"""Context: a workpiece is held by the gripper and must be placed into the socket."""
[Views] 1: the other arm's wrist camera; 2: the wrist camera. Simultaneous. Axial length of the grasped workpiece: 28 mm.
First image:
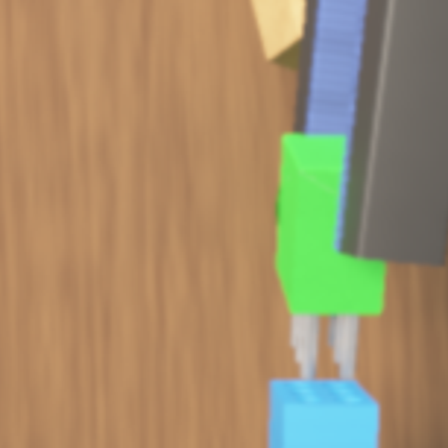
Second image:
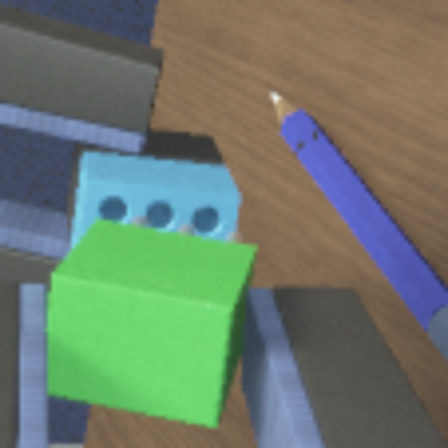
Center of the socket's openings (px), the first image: [321, 392]

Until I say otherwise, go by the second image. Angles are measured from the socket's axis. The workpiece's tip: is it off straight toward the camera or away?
Away, by 7°.

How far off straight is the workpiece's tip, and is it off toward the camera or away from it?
7°, away from the camera

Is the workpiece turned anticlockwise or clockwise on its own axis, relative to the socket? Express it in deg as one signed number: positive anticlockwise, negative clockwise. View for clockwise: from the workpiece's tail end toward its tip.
1
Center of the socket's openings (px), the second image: [157, 238]
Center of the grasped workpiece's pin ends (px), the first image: [321, 359]
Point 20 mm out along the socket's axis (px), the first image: [325, 238]
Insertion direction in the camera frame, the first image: [-0.02, 1.00, 0.09]

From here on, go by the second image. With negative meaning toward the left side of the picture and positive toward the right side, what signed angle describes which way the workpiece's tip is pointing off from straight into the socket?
+14°
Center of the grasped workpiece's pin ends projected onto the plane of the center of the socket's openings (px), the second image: [181, 243]
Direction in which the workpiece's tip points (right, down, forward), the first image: [-0.05, 0.93, 0.35]

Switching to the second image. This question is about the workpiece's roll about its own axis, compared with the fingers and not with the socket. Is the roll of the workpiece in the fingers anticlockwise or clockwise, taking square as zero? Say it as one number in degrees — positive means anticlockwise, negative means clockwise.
-5
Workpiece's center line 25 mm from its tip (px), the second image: [140, 339]

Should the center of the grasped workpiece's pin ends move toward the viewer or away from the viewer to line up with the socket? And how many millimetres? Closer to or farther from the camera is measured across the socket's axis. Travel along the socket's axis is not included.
Toward, 1.4 mm

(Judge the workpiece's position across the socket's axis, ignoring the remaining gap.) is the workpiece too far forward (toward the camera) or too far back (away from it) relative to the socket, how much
too far back, 1.4 mm
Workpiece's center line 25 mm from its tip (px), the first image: [333, 176]
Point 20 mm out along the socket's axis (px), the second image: [176, 308]
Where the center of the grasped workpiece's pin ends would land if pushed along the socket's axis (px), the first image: [320, 388]
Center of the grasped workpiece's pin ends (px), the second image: [185, 255]

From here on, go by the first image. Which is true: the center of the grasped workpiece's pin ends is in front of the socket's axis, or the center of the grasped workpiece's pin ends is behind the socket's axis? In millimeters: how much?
Behind, 2.7 mm

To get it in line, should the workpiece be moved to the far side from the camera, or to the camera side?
To the camera side, 2.7 mm.
